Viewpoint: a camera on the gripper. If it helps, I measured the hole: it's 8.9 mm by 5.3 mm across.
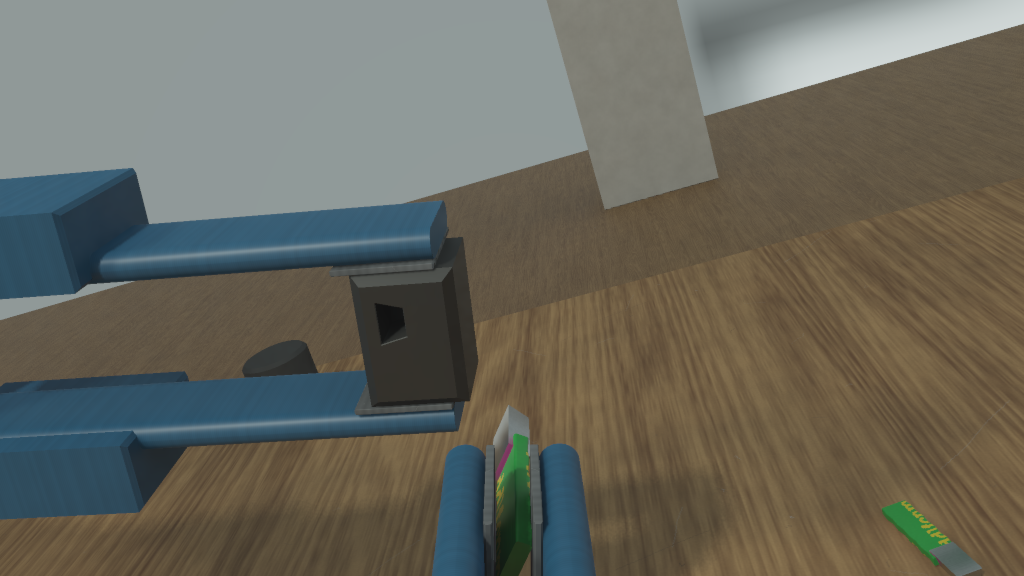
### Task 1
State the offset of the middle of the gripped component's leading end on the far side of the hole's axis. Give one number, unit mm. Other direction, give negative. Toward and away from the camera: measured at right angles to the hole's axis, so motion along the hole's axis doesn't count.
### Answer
8.2
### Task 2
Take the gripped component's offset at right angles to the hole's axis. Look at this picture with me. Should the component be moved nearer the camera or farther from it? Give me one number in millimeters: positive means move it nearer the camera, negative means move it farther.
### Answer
+8.2 mm
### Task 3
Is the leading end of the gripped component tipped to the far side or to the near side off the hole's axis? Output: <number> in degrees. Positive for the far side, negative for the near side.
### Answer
1.8
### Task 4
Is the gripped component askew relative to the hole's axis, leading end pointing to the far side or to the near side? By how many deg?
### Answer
far side, 1.8 degrees
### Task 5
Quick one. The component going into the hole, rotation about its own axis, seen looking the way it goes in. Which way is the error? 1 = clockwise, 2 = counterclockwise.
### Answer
1
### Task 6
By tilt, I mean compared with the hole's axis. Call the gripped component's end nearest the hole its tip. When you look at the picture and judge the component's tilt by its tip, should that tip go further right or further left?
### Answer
The tip should go further right.
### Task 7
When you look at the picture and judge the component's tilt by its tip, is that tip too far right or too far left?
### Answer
The tip is too far left.
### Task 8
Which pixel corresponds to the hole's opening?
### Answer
x=391, y=323
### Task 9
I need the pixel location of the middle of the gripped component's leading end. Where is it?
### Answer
x=512, y=425
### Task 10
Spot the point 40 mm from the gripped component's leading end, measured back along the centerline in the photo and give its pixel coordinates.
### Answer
x=513, y=557
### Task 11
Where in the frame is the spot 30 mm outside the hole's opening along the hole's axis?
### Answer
x=358, y=395
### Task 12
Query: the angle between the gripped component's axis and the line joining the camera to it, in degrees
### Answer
29.2 degrees
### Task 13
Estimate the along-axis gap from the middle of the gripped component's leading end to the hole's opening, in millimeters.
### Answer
12.2 mm
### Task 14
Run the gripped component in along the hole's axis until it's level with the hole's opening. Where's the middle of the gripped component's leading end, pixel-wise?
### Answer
x=515, y=394
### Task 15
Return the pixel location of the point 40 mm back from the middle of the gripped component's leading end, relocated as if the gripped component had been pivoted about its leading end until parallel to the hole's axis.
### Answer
x=495, y=560
